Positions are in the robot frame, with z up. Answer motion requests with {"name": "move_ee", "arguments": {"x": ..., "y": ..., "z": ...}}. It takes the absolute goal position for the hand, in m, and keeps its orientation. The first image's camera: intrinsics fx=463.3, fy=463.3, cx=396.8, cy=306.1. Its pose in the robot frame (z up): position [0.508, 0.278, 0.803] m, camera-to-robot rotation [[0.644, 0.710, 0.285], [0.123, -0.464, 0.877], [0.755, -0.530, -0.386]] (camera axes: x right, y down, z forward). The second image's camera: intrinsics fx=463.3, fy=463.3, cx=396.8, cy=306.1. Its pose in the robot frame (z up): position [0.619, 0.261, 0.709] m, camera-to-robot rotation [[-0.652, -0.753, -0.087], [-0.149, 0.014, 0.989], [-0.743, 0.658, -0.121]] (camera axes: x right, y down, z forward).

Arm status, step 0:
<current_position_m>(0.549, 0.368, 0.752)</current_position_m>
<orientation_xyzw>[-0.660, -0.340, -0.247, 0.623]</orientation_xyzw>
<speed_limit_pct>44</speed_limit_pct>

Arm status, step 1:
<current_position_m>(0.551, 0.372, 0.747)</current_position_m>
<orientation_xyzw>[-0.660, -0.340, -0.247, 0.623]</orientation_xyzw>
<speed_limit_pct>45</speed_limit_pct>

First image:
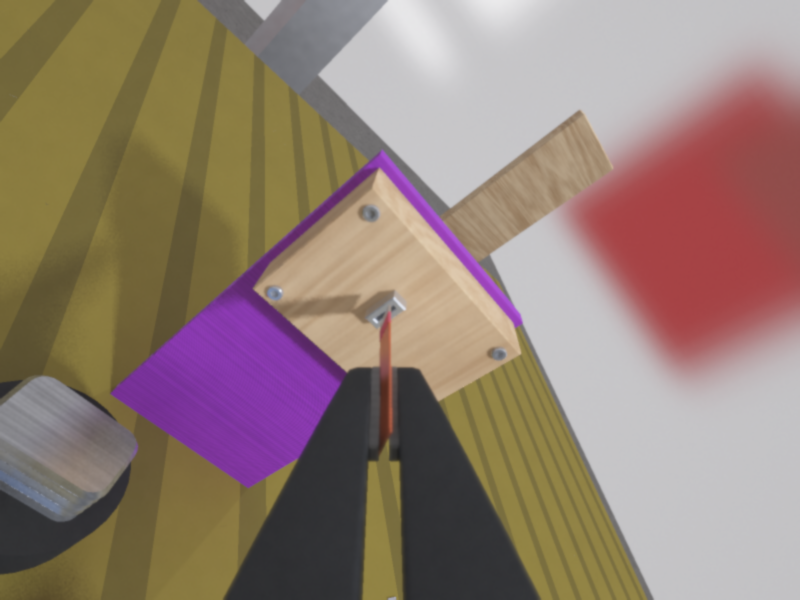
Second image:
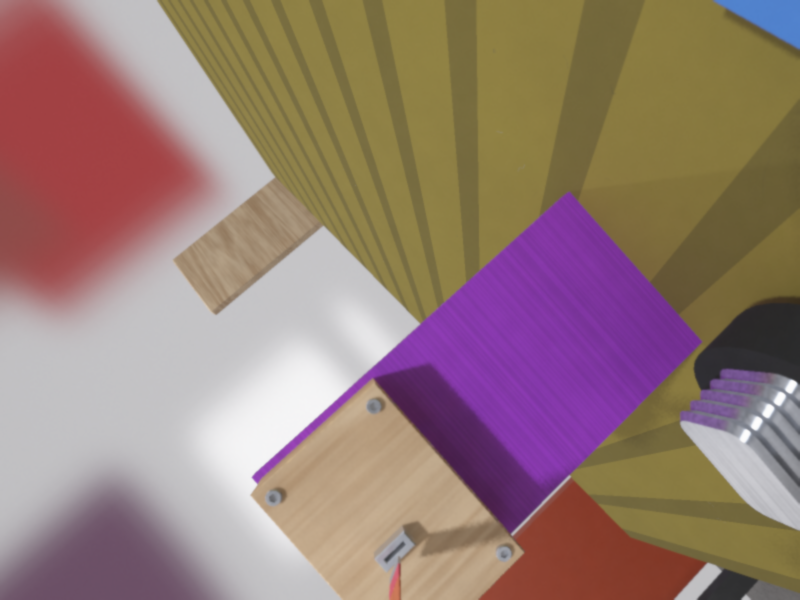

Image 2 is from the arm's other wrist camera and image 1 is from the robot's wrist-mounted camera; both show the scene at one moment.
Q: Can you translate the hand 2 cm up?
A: {"name": "move_ee", "arguments": {"x": 0.551, "y": 0.372, "z": 0.767}}
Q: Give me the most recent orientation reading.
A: [-0.660, -0.340, -0.247, 0.623]
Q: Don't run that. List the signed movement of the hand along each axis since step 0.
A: (0.002, 0.004, -0.005)
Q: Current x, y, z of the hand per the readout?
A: (0.551, 0.372, 0.747)
